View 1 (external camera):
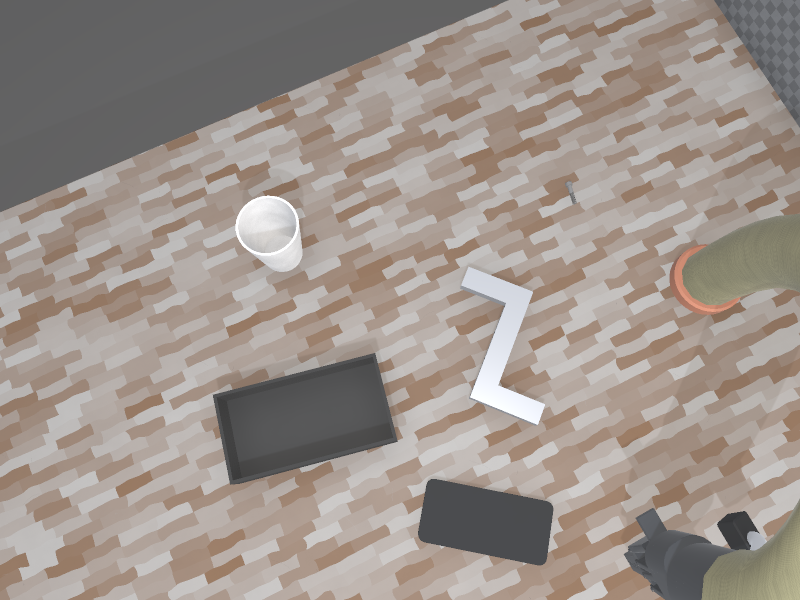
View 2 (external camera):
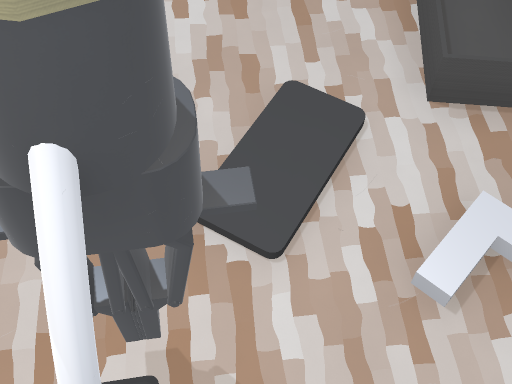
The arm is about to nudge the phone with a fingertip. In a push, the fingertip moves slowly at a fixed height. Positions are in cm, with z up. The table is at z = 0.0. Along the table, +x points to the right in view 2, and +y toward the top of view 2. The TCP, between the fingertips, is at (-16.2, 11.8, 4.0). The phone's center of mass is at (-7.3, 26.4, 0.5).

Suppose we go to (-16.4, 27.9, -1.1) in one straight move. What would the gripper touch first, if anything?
The table
